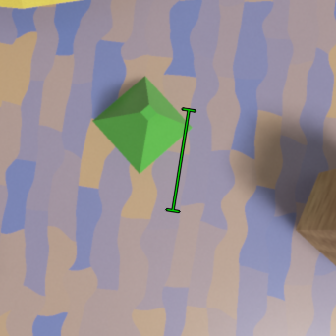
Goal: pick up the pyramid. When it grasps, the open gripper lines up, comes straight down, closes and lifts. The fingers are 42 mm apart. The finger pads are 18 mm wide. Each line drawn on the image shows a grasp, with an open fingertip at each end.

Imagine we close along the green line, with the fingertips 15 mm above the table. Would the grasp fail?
Yes.
